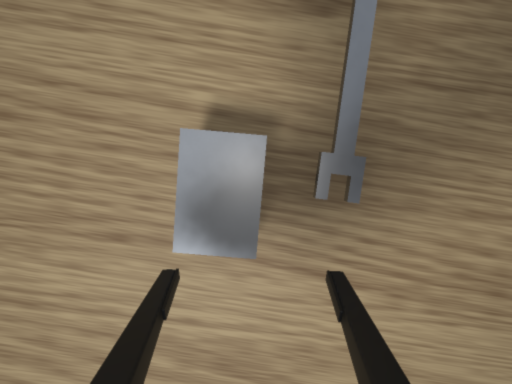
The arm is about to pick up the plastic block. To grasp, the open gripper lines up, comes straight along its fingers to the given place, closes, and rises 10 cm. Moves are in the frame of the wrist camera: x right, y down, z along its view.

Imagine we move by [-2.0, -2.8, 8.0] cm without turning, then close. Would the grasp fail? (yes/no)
no
